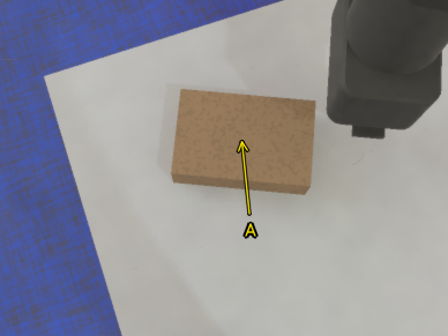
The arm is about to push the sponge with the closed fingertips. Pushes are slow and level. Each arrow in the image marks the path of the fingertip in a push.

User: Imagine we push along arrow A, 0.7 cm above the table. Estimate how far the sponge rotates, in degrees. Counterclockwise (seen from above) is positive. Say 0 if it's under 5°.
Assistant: 0
